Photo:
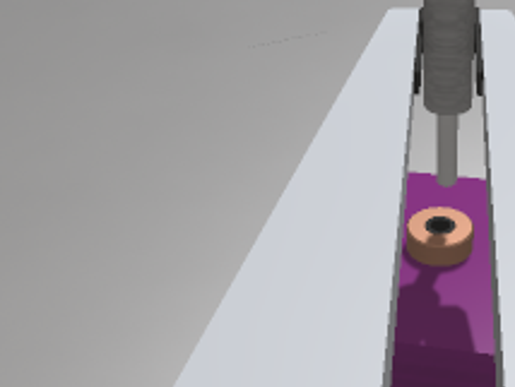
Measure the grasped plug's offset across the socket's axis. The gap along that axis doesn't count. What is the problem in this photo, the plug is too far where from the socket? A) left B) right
B
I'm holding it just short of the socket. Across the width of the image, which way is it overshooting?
To the right.
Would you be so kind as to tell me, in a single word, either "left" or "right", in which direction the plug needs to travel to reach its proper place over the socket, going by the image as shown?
left
